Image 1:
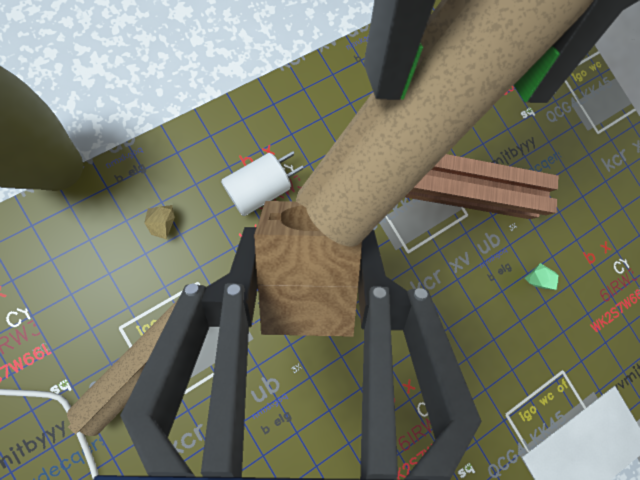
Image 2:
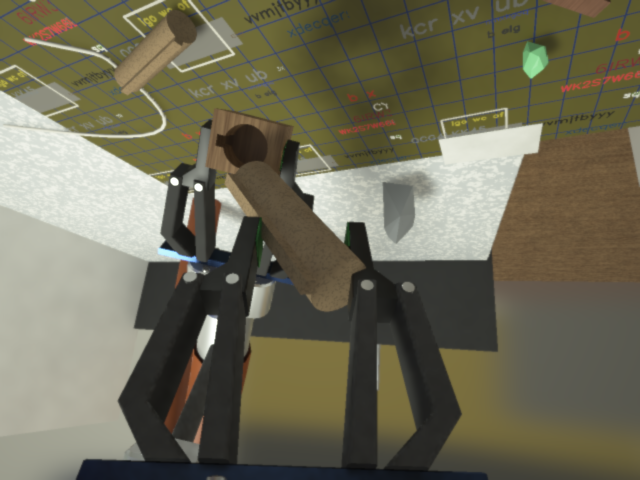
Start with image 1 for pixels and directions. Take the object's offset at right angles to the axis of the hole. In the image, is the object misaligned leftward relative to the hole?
No
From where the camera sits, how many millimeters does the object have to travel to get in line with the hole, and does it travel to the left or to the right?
9.9 mm, to the left
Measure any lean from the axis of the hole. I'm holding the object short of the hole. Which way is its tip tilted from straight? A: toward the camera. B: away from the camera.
B
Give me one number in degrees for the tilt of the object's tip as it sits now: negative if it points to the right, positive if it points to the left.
+32°
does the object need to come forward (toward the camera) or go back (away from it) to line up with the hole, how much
back, 16.8 mm
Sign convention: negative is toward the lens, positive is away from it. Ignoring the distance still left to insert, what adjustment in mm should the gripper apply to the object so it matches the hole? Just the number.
16.8
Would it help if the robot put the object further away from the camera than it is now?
Yes
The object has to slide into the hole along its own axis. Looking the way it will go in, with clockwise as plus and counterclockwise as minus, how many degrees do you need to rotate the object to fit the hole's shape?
-3°
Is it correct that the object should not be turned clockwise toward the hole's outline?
Yes
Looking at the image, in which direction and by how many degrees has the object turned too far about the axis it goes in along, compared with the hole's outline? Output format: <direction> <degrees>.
clockwise 3
